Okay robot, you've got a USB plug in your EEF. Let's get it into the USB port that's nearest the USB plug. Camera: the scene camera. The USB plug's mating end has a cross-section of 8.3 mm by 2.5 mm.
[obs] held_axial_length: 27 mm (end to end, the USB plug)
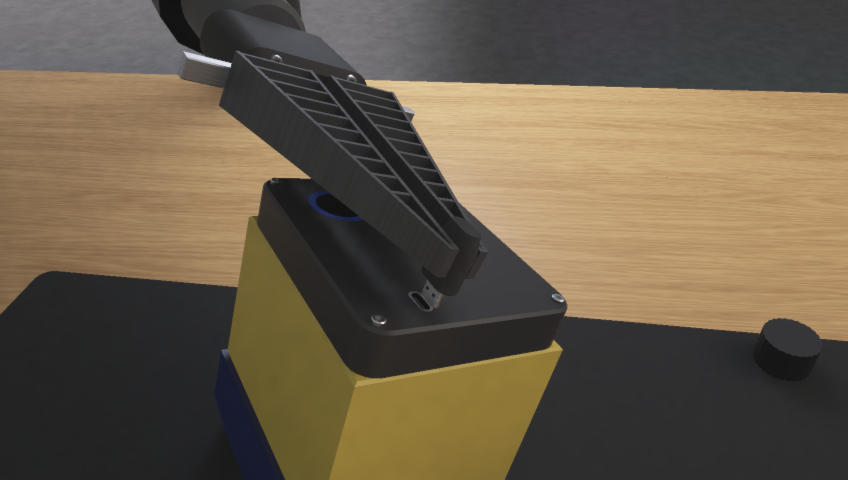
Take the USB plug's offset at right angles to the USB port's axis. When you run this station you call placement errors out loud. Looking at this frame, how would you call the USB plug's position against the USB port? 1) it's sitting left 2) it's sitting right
2

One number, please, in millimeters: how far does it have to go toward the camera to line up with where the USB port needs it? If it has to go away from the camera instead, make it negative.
-2.7 mm

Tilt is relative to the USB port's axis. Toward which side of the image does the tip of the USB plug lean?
Left

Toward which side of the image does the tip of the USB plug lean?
Left

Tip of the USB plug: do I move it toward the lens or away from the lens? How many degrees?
Away from the lens, 3°

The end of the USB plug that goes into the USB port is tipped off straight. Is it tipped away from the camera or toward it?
toward

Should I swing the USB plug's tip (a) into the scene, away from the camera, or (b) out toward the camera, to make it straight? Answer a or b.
a
